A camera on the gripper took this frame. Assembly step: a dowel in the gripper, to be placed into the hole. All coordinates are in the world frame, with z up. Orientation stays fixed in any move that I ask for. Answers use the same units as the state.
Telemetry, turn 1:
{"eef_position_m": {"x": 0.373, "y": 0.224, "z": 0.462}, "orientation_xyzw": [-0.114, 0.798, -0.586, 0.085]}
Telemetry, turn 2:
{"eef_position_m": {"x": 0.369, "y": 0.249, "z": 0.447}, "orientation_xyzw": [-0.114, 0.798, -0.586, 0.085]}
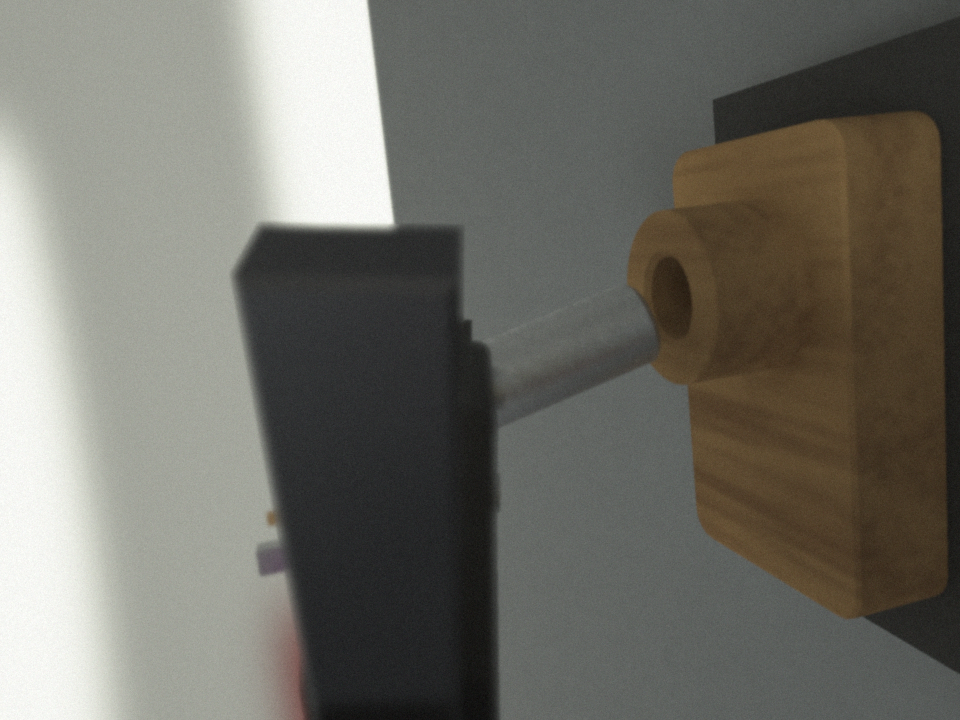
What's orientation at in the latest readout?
[-0.114, 0.798, -0.586, 0.085]
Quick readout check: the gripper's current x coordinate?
0.369
